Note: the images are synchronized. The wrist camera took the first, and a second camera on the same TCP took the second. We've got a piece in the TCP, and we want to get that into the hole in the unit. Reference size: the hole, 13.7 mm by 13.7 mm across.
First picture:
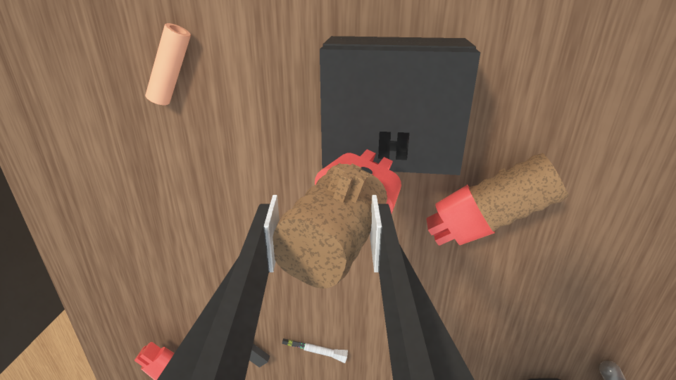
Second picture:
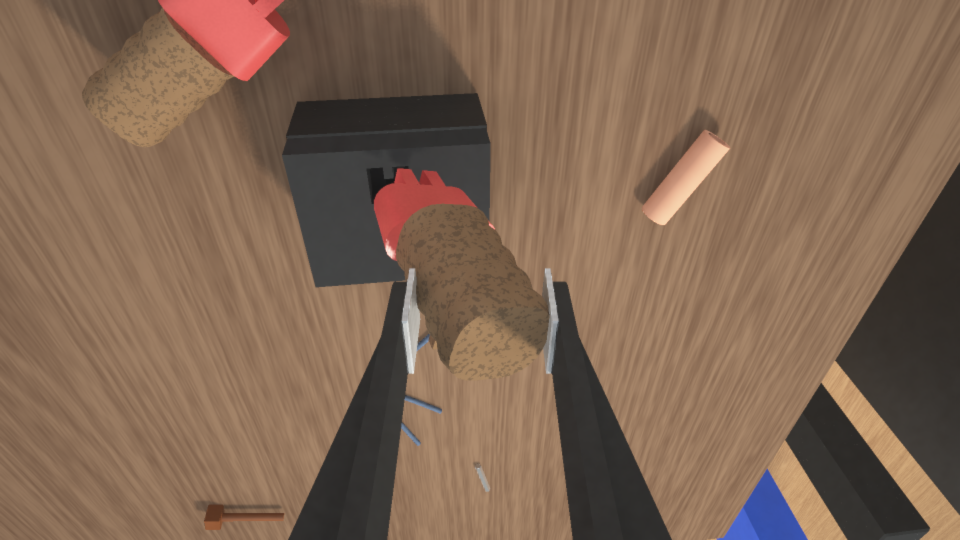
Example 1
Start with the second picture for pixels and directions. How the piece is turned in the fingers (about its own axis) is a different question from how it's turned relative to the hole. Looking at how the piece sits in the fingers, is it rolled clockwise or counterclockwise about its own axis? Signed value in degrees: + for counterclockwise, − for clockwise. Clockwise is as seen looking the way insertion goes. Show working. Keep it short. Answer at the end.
Across its tip, its midline runs from x=393, y=185 to x=430, y=188
Square in the fingers, that would run from x=393, y=190 to x=430, y=183
So it's rolled about 17° clockwise
Answer: -17
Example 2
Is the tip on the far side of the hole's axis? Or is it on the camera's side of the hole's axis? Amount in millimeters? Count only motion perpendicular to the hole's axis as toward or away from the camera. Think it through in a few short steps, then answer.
The second picture: tip at x=412, y=186, hole at x=389, y=185
The first picture: tip at x=375, y=166, hole at x=393, y=146
Let g be the gap along the axis, d the offset away from the second picture's camera, and s the offset to the right in the second picture
s ≈ 7.2 mm
In the second picture it looks 0.2 mm out along the axis: 0.51 g + 0.86 d - 0.03 s = 0.2
In the first picture it looks 9.0 mm out along the axis: 0.37 g - 0.92 d - 0.14 s = 9.0
Solving: g = 11.4 mm, d = -6.3 mm
Answer: Camera's side, 6.3 mm
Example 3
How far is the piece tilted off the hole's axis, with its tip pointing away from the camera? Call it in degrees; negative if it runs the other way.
0
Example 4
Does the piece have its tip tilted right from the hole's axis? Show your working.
Tip at x=412, y=186
50 mm back along its center line: x=469, y=287
If it were straight, that would be at x=417, y=293
The difference has a component of 51.7 px right
At about 4.04 px/mm, that's 51.7 / 4.04 = 12.8 mm
Its back end leans asin(12.8 / 50) = 15° that way, so its tip points left
Answer: No
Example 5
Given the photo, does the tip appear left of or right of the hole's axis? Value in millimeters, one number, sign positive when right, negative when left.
7.2
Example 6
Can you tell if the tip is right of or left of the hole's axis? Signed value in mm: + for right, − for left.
7.2
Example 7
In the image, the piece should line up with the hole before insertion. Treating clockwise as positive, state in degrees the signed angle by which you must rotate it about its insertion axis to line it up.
-17°
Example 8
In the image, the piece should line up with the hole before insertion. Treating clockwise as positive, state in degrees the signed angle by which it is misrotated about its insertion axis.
+17°
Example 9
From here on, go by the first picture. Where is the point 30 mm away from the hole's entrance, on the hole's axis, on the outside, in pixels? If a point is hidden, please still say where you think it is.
x=393, y=174
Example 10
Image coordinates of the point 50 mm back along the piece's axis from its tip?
x=333, y=221
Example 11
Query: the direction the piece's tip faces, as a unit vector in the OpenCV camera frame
[0.37, -0.42, 0.83]
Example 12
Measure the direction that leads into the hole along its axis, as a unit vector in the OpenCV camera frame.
[0.12, -0.47, 0.87]
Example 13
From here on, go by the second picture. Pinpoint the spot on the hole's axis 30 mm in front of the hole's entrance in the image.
x=389, y=238
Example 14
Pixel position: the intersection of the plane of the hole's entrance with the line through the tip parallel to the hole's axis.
x=411, y=168
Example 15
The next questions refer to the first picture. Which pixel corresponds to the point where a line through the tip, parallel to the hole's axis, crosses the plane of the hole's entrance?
x=376, y=156
